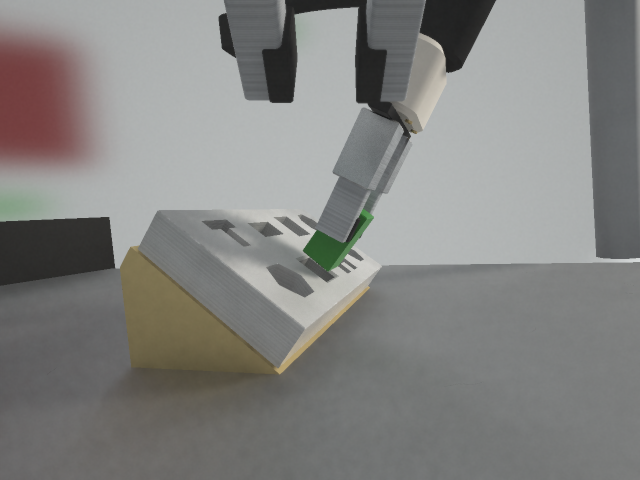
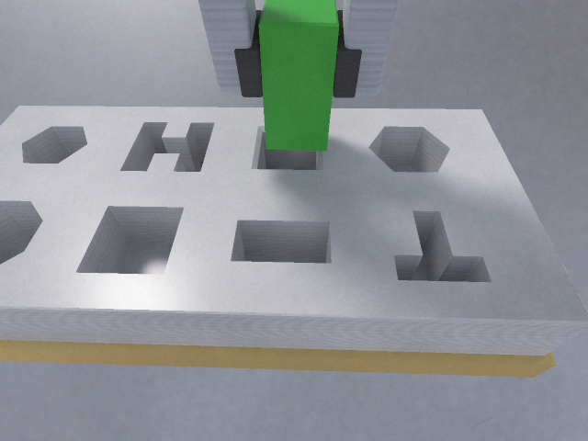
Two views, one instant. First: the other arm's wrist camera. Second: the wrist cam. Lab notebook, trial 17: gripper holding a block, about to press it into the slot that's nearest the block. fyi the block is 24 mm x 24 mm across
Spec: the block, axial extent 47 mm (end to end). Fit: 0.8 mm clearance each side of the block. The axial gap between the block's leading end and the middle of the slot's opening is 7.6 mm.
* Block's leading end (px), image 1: (320, 259)
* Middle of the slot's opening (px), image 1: (317, 267)
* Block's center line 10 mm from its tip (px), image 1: (328, 248)
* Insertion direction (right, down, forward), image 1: [-0.53, 0.81, 0.25]
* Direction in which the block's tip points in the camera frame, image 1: [-0.55, 0.79, 0.28]
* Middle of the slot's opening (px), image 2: (288, 146)
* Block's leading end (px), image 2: (297, 133)
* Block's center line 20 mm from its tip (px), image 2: (298, 88)
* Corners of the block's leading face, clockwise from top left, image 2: (272, 118), (323, 119), (324, 151), (268, 149)
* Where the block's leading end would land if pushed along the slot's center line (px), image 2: (297, 148)
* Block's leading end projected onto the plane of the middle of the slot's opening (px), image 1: (315, 267)
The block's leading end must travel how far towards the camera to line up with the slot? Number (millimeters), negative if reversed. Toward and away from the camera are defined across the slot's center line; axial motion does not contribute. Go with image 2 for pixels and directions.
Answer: -1.4
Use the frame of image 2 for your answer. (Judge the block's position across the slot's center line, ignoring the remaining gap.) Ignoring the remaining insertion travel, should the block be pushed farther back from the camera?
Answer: Yes.
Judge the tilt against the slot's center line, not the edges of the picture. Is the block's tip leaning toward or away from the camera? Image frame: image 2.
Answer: It's leaning toward the camera.
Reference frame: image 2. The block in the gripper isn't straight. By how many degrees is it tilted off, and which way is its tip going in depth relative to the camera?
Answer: 2°, tip toward the camera
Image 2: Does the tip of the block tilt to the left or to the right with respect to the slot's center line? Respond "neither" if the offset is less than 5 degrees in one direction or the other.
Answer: neither
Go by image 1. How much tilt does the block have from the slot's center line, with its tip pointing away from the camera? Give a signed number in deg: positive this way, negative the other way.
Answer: 2
